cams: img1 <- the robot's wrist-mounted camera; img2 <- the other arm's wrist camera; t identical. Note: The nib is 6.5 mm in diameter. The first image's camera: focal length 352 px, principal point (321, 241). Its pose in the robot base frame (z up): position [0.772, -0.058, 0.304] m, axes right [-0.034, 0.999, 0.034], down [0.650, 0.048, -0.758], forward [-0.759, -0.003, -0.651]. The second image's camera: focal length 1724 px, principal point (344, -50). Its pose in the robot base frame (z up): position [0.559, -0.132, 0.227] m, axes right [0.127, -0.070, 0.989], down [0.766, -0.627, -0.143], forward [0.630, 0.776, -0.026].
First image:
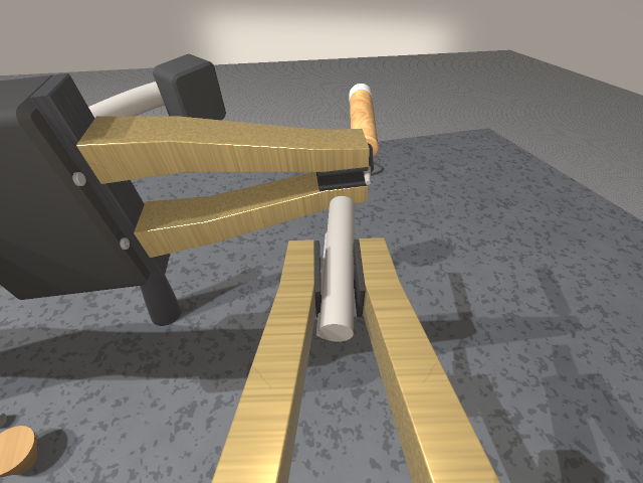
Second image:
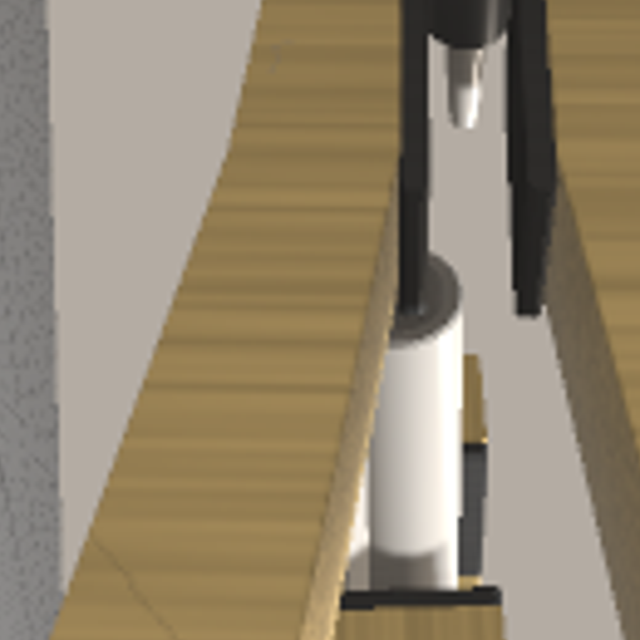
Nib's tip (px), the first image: (368, 183)
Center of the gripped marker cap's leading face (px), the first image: (342, 205)
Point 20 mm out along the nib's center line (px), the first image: (371, 217)
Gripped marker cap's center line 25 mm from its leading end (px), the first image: (339, 252)
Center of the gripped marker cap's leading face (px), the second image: (395, 292)
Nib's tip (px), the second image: (462, 119)
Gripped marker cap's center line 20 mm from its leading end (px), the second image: (397, 463)
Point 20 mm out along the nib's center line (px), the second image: (456, 294)
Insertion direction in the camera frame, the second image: [-0.02, -0.78, -0.63]
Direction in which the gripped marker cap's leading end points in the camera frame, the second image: [-0.03, -0.80, -0.60]
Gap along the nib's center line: 7.3 mm
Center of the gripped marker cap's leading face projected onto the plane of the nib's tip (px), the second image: (395, 224)
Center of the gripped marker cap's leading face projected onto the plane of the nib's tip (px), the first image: (341, 193)
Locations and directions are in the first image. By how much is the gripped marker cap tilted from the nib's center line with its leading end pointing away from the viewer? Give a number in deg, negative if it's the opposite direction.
1
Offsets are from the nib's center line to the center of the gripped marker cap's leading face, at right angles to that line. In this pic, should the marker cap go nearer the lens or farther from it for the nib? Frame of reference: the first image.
Nearer
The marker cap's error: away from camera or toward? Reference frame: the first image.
Away from the camera.
